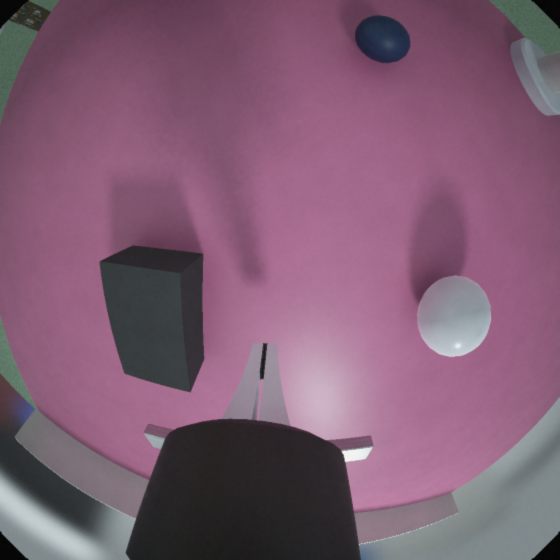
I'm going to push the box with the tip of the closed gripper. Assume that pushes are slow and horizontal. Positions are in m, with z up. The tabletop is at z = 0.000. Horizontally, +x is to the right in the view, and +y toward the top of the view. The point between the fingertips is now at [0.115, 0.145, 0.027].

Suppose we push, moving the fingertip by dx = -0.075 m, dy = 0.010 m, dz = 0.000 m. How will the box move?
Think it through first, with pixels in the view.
The push goes from [265, 346] to [154, 326].
In the view, it goes mostly left.
The center of mass is at [157, 319]. Projected to the push's height, it's at [152, 325].
The push's line passes through the center of mass.
Pushing left, through the center of mass, slides it with almost no turn.
Answer: It slides along with almost no turn.

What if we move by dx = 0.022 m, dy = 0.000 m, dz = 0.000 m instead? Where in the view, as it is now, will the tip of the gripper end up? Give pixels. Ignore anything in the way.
[301, 346]

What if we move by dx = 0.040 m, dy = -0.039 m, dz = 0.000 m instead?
[322, 387]

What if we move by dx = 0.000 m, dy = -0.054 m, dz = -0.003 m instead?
[268, 397]

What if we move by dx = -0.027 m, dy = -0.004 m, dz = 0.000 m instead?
[223, 349]

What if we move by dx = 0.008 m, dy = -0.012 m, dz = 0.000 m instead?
[278, 360]
